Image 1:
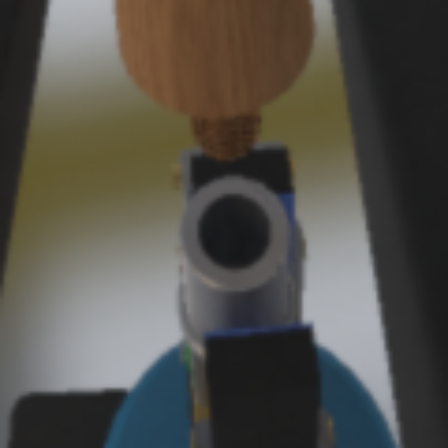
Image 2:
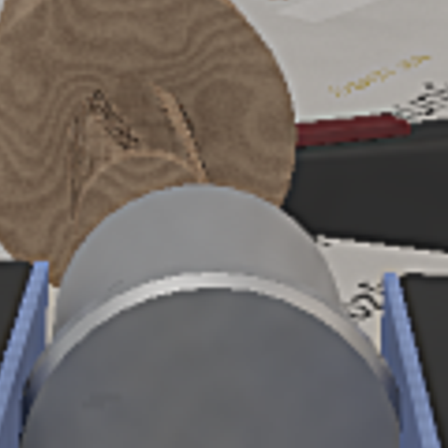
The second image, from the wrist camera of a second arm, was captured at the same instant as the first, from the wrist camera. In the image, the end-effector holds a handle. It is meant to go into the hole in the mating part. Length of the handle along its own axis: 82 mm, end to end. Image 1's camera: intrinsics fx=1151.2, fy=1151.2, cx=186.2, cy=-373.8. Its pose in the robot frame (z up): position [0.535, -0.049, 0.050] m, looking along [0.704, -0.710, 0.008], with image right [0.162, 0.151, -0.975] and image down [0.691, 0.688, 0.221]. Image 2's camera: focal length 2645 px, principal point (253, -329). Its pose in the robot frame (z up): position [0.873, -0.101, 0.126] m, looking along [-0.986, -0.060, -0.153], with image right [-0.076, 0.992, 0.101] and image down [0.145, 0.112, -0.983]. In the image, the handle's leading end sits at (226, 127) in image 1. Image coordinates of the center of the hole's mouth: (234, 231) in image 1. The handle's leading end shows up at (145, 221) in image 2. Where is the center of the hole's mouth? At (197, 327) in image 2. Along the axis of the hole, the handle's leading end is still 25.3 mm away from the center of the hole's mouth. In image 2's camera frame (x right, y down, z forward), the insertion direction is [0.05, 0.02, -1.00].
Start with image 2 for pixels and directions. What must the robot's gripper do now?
Swing the handle's back end 2° right and 2° toward the bottom of the picture, pivoting on its tip. Move the handle 3.0 mm right and 0.5 mm toward the bottom of the picture. Then guide it straight in.
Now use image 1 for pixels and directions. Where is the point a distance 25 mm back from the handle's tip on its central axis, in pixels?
(215, 20)
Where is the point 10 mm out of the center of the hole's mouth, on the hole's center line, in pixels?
(233, 199)
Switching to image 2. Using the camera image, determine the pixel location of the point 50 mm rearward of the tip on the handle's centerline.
(118, 70)
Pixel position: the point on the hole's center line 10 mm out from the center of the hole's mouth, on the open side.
(193, 284)
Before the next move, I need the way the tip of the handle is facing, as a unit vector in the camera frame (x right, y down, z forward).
[0.09, 0.06, -0.99]
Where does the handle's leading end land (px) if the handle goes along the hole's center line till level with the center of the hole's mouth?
(147, 318)
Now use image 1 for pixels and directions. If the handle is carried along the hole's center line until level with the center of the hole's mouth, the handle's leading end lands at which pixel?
(229, 211)
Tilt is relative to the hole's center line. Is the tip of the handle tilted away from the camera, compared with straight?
No
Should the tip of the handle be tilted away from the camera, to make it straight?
Yes
